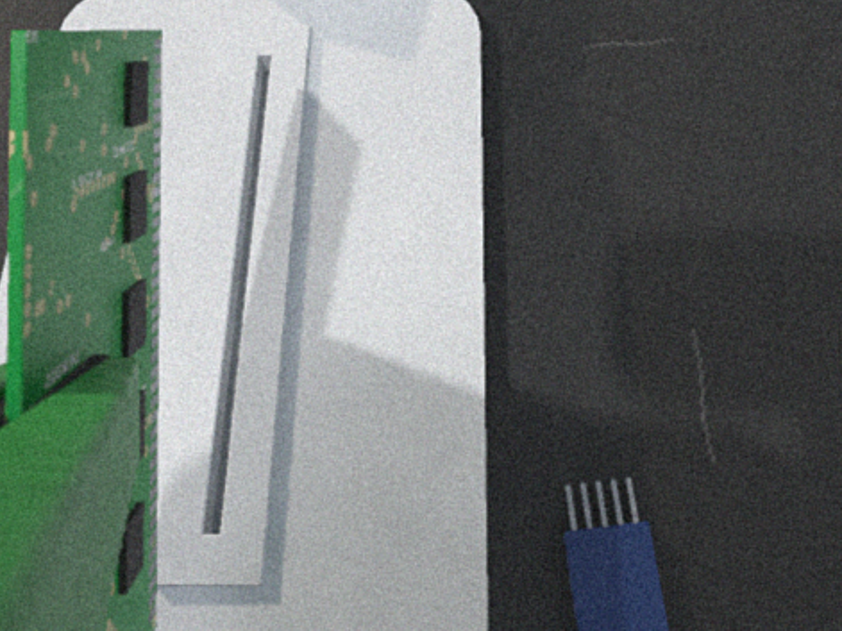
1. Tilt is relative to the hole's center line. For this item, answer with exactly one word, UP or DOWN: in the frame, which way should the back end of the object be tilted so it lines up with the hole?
UP
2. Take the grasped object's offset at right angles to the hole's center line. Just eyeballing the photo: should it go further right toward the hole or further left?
It should go further right.
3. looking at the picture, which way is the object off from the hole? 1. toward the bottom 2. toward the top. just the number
1
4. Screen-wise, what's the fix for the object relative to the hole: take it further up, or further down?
Take it further up on the screen.
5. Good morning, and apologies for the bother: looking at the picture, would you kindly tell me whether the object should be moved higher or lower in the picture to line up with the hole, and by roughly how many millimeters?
Higher, by 18.8 mm
